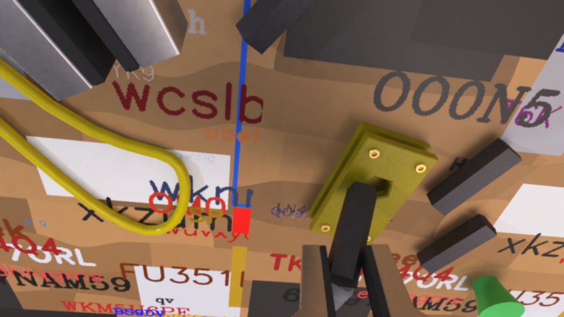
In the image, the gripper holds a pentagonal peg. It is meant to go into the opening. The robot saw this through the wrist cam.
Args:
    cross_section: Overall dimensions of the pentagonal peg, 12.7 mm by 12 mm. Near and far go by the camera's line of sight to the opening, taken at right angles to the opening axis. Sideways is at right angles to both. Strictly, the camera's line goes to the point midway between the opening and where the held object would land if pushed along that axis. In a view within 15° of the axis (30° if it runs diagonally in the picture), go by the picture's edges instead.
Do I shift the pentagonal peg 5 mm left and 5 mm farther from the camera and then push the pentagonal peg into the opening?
Not yet. That move goes the wrong way. Tilt the pentagonal peg's rear end 24.9° right and 8.6° closer to the camera, pivoting on its tip. Turn it 20.2° clockwise, as seen from its rear end. Move the pentagonal peg 5 mm right and 5 mm farther from the camera. Then push it straight in.
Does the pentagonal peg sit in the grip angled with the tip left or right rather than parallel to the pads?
right
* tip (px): [362, 190]
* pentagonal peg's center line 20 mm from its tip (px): [352, 232]
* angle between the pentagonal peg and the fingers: 26.3°
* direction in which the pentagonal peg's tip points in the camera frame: [0.33, -0.76, 0.55]
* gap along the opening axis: 4 mm
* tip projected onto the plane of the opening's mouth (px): [360, 184]
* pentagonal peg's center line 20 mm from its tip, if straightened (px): [373, 226]
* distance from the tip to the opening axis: 8 mm
